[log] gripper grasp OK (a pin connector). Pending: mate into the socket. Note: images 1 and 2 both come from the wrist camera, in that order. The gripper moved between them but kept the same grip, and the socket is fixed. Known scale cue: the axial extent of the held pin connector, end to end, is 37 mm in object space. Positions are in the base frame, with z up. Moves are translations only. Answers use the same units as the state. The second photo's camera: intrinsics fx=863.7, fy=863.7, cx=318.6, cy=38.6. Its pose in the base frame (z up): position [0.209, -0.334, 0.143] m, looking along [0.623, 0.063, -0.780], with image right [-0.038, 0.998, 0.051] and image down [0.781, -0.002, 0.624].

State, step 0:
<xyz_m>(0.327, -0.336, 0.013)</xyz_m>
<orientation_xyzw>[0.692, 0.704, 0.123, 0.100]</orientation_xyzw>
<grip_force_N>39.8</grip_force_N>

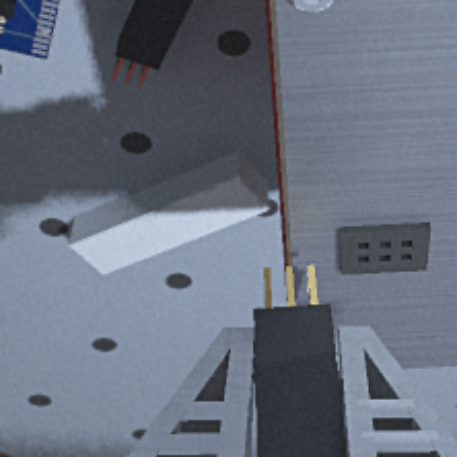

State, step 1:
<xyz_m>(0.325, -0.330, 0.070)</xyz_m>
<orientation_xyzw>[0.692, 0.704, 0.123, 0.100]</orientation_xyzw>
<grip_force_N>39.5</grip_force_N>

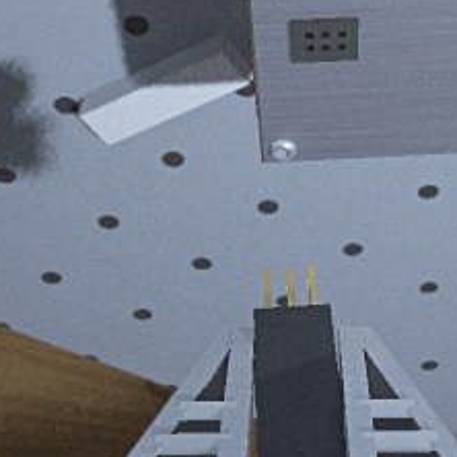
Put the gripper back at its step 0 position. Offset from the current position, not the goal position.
(0.002, -0.006, -0.057)
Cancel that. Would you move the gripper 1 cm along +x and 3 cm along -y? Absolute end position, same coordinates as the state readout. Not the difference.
(0.335, -0.360, 0.070)
